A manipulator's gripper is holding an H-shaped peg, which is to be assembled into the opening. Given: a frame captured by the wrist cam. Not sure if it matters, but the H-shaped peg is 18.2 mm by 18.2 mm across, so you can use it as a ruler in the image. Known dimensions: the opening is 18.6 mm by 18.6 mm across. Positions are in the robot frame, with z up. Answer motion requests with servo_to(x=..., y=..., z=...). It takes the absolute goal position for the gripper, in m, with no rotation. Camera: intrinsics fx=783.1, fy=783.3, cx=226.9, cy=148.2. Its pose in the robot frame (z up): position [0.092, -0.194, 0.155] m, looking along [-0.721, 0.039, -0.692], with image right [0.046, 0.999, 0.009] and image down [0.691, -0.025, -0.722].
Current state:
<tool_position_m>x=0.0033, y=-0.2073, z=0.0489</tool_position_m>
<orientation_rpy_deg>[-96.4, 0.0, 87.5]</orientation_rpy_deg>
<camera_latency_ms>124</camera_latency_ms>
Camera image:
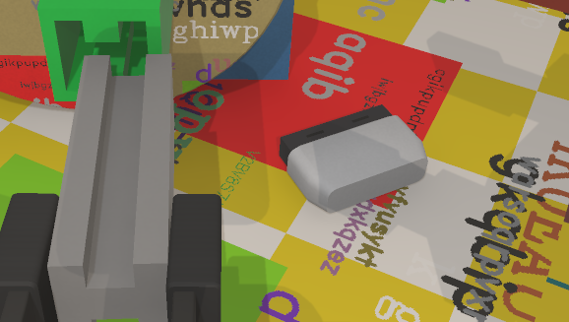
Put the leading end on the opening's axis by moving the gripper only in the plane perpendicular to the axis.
servo_to(x=0.0031, y=-0.2124, z=0.0568)
